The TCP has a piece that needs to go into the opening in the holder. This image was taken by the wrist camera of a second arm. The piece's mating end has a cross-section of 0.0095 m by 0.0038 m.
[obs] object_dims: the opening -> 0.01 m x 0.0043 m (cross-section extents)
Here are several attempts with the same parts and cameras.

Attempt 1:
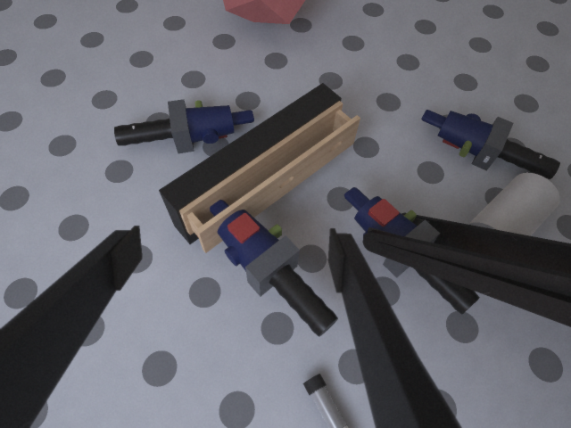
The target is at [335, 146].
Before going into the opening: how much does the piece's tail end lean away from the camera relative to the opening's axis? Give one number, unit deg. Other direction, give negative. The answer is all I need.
-2
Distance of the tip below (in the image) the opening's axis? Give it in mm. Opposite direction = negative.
+13.8
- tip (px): [349, 191]
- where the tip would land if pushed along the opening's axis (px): [320, 164]
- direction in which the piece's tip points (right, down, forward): [-0.64, -0.67, 0.37]
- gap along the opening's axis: 23.8 mm

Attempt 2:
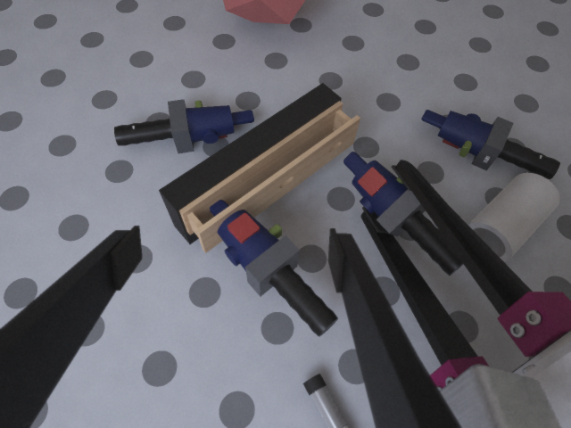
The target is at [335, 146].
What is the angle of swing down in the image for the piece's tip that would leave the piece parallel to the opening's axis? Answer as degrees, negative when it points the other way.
+3
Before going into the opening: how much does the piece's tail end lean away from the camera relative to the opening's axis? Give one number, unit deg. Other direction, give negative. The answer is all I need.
-4
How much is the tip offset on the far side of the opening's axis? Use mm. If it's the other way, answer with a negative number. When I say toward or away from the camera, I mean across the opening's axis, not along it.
+6.4
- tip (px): [348, 156]
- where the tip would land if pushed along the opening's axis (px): [339, 148]
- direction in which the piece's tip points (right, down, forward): [-0.59, -0.70, 0.39]
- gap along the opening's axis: 7.6 mm

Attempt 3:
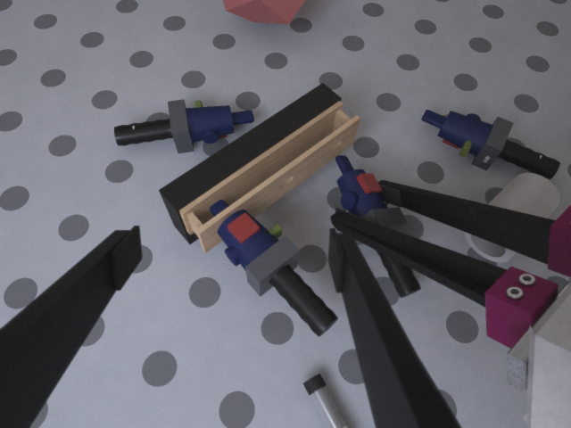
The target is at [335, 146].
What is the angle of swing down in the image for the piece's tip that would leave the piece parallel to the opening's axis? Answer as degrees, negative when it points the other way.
+19
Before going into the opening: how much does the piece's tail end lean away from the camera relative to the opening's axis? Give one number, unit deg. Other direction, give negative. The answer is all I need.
-5
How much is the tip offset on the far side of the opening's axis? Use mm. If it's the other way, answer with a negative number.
+4.4
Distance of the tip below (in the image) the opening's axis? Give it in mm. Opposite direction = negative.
+2.8
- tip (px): [340, 156]
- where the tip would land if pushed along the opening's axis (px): [334, 151]
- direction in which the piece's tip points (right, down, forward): [-0.38, -0.86, 0.34]
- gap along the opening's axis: 4.9 mm

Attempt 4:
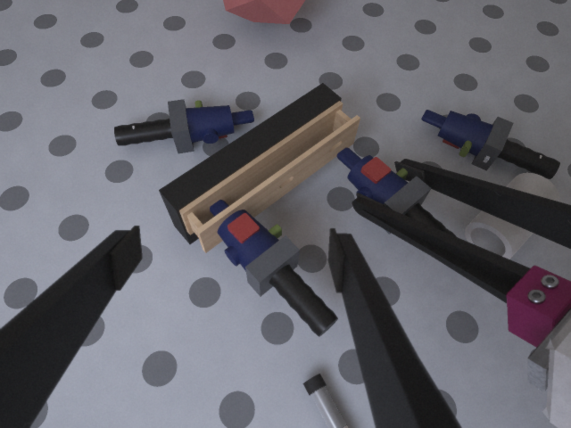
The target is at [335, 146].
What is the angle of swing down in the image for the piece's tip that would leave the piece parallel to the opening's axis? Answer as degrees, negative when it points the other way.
0
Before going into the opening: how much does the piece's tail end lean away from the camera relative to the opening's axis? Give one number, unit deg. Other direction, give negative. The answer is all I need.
0
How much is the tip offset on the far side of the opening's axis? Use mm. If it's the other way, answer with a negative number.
+0.1
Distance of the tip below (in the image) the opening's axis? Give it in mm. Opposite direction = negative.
+0.1
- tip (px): [341, 151]
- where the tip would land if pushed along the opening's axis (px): [335, 146]
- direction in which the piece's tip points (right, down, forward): [-0.66, -0.67, 0.34]
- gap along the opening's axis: 4.9 mm

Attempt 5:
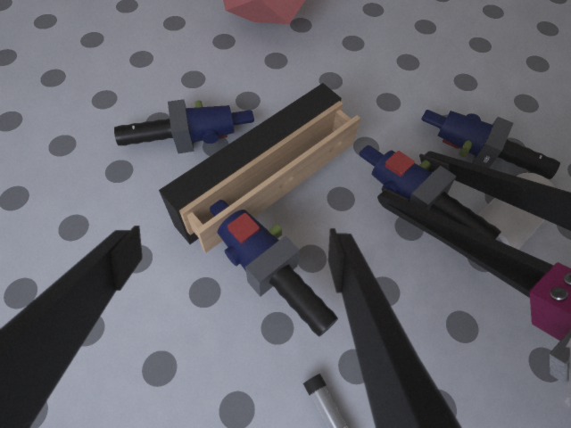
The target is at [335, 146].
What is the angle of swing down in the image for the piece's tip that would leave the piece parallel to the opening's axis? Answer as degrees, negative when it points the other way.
-5
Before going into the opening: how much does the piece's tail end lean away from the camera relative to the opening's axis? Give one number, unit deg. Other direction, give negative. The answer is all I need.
-2
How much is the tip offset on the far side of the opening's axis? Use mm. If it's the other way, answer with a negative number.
+11.0
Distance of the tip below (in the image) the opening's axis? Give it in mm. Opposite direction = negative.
-8.8
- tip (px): [363, 149]
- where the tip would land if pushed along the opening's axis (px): [351, 139]
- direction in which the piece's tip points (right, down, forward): [-0.70, -0.60, 0.39]
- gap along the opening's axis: 10.3 mm
